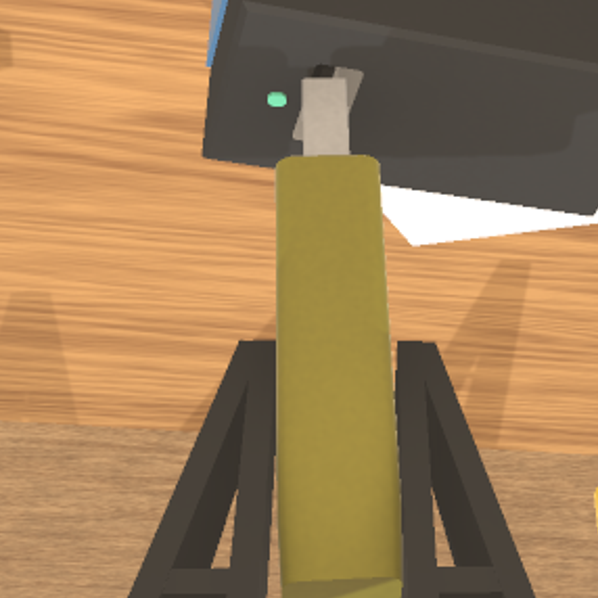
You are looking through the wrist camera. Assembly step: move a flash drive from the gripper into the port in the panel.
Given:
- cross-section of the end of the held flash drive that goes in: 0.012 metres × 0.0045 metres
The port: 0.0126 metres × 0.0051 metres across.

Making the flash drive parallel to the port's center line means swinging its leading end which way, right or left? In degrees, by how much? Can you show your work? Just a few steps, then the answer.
Leading end at (324, 114)
50 mm back along its center line: (339, 580)
If it were straight, that would be at (310, 582)
The difference has a component of 28.9 px right
At about 12.26 px/mm, that's 28.9 / 12.26 = 2.4 mm
Its rear end leans asin(2.4 / 50) = 3° that way, so its leading end points left
=> 3 degrees right
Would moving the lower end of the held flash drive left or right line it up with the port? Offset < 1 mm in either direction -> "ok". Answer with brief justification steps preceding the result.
Leading end at (324, 114), port at (326, 106)
Gap along the axis ≈ 1.2 mm
Pushed straight in, it lands at (324, 105)
Its miss has a component of 2.7 px left
Scale that way ≈ 9.5 px/mm
Offset = 2.7 / 9.5 = 0.3 mm
=> ok
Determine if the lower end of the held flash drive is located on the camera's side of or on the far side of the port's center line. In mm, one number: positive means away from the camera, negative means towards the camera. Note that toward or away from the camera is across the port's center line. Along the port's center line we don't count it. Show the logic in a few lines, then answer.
Leading end at (324, 114), port at (326, 106)
Gap along the axis ≈ 1.2 mm
Pushed straight in, it lands at (324, 105)
Its miss has a component of 0.1 px towards the camera
Scale that way ≈ 6.15 px/mm
Offset = 0.1 / 6.15 = 0.0 mm
=> 0.0
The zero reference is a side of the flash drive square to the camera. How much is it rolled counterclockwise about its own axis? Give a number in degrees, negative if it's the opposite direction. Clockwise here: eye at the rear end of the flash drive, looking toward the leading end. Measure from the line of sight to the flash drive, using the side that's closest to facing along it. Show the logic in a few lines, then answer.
Across its leading end, its midline runs from (302, 115) to (345, 114)
Square to the camera, that would run from (302, 115) to (345, 113)
So it's rolled about 1° clockwise
=> -1
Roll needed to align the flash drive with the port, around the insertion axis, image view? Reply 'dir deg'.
cw 13
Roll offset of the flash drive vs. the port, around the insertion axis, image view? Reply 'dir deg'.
ccw 13
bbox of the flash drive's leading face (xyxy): [301, 76, 346, 150]
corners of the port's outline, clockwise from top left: (316, 63), (364, 71), (336, 145), (291, 138)
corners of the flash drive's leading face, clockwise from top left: (301, 76), (346, 76), (344, 150), (303, 150)
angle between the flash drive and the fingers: 17 degrees
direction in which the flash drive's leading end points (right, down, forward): [-0.08, -0.76, 0.65]
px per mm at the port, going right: 9.5
